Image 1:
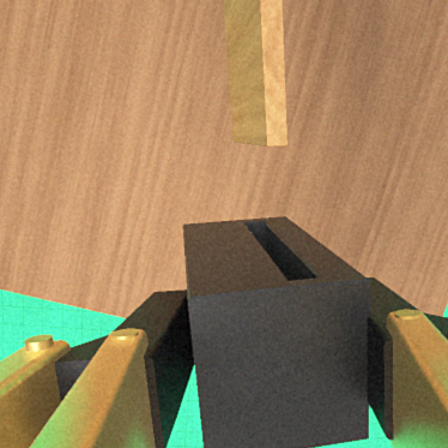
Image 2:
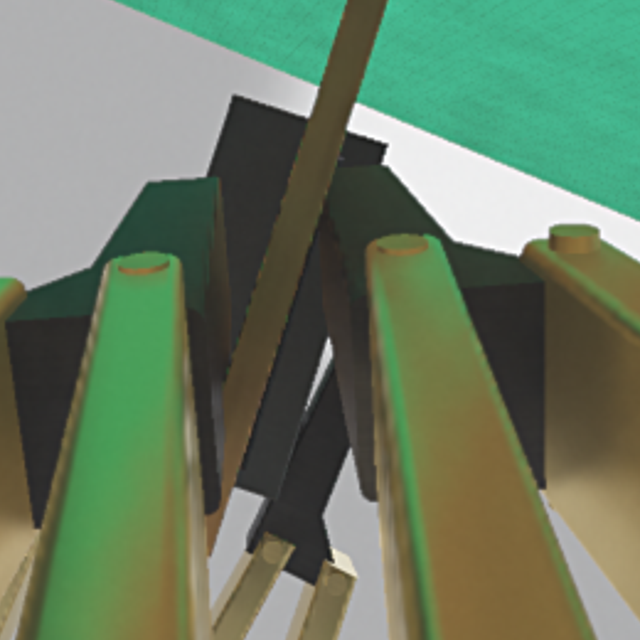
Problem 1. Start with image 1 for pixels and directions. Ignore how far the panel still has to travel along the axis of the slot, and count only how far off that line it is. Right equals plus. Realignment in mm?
4.0 mm
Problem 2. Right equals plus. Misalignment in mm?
-4.0 mm
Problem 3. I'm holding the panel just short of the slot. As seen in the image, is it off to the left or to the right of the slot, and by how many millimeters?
To the left, 4.0 mm
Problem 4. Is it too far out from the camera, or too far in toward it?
Too far out from the camera, 9.7 mm.
